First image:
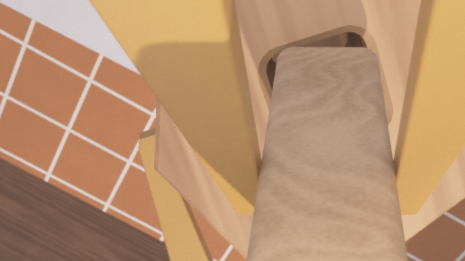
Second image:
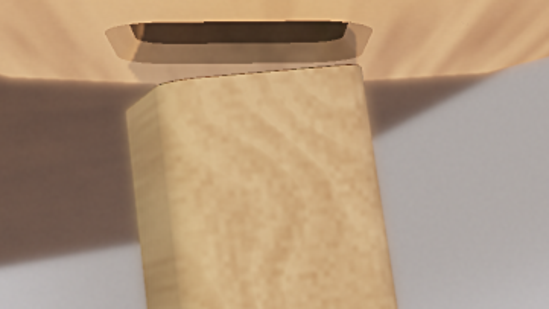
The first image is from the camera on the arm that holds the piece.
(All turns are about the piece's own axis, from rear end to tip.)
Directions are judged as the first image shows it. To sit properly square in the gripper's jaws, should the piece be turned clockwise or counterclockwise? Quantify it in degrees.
0°
